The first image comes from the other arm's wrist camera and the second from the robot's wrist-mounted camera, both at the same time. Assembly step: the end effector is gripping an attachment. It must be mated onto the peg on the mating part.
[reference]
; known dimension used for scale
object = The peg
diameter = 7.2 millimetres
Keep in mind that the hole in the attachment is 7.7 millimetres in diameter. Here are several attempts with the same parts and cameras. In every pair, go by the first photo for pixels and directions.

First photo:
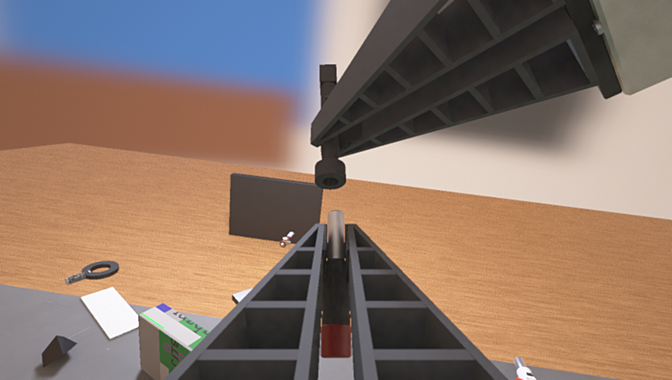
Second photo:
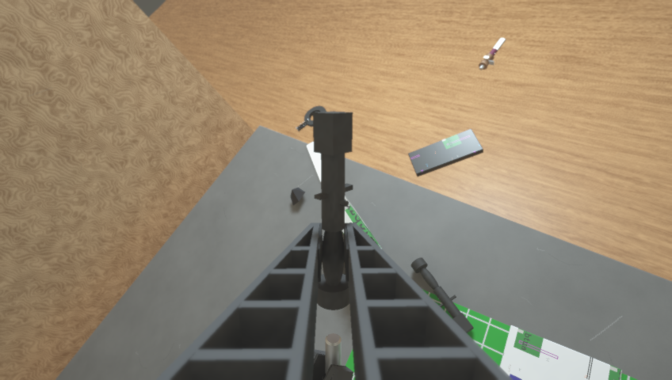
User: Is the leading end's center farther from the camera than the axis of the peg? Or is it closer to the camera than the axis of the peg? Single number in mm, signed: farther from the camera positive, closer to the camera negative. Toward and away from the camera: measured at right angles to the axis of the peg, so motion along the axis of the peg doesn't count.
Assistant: 3
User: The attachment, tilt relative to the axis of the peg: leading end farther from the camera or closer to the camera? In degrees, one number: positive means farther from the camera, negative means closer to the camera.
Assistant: -2

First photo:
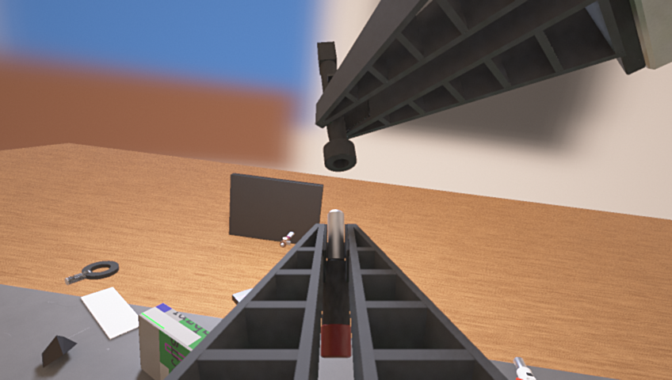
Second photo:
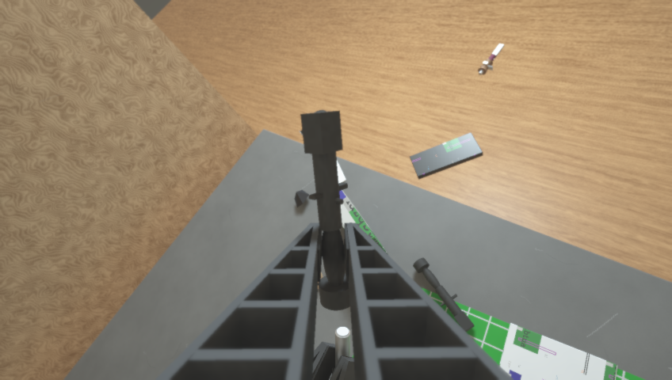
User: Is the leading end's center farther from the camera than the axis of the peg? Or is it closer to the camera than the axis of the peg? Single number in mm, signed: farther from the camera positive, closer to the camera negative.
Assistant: -6
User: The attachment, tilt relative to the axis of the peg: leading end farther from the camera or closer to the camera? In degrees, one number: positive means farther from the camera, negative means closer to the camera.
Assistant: 1

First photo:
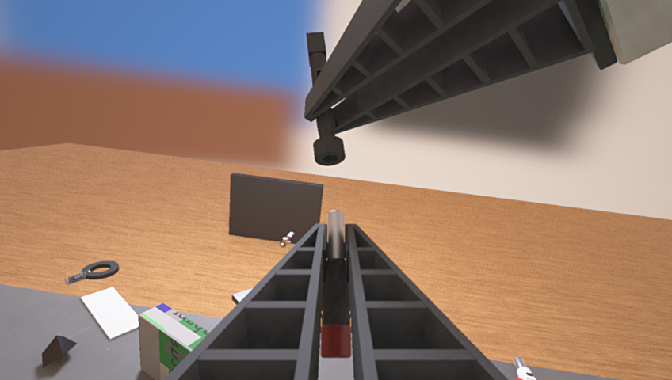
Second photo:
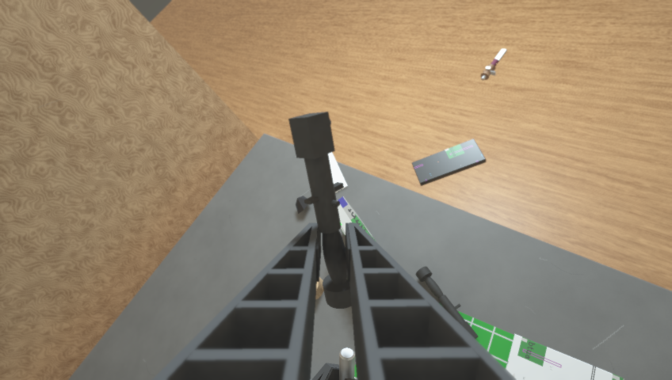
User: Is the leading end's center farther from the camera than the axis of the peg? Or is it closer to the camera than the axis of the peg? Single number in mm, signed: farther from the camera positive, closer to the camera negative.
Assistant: 0
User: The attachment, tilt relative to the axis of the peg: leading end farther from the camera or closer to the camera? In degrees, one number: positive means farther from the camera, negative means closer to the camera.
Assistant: 7
